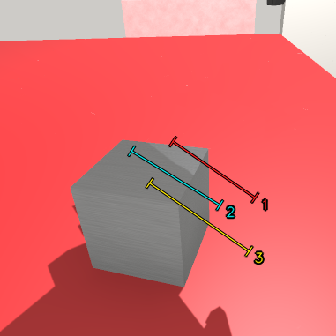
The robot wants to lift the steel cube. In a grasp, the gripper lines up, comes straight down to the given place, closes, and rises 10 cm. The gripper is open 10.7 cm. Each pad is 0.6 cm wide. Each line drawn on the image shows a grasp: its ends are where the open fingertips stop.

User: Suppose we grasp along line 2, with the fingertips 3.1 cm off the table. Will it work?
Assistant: No
